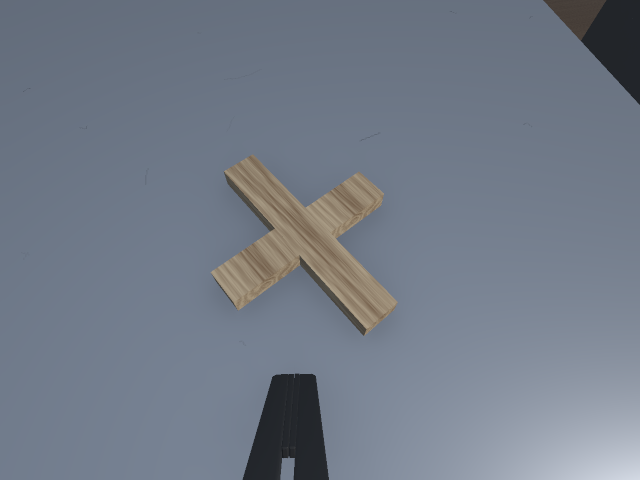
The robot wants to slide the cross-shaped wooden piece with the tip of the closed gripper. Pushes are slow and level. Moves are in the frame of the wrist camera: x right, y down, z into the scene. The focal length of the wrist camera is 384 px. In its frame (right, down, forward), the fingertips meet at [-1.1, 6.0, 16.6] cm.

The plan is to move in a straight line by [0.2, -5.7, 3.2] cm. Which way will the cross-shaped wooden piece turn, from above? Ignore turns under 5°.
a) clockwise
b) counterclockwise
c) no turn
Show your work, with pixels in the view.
The push goes from [294, 377] to [301, 244].
In the view, it goes mostly up.
The center of mass is at [302, 236].
The push's line passes through the center of mass.
Pushing up, through the center of mass, slides it with almost no turn.
Answer: c

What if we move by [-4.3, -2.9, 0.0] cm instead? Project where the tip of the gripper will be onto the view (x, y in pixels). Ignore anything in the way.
[194, 310]

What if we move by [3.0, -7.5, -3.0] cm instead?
[373, 196]
